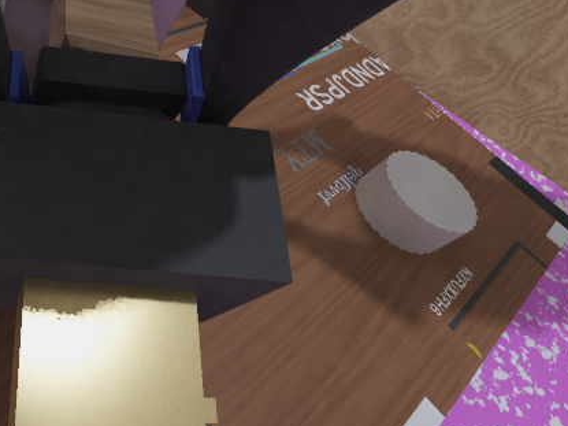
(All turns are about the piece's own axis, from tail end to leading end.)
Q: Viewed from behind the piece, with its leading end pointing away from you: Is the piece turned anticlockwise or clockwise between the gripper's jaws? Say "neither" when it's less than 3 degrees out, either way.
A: clockwise
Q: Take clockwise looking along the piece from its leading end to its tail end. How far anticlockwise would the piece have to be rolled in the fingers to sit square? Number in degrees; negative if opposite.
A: -13
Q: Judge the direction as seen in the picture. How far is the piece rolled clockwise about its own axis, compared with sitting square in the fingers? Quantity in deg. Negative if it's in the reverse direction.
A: 13
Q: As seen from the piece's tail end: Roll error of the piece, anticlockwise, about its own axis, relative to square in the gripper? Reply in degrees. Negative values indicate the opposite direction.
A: -13
